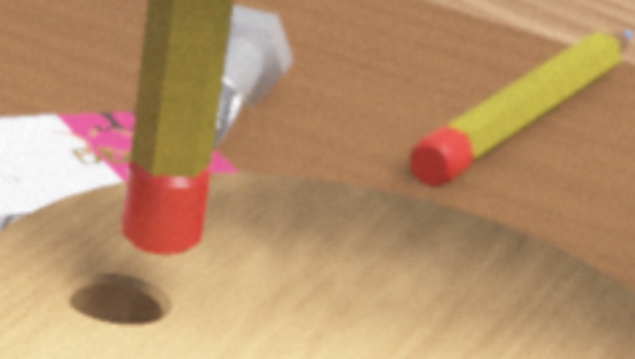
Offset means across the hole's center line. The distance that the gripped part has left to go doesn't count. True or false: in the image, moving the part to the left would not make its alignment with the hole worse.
True
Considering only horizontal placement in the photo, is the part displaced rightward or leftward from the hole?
It's displaced rightward.
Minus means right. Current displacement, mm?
-3.7 mm
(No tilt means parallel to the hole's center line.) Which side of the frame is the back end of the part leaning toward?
Left
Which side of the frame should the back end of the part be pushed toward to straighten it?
Right
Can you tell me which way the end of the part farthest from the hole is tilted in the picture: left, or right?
Left
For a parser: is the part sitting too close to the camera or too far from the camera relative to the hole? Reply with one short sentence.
It is too far from the camera.
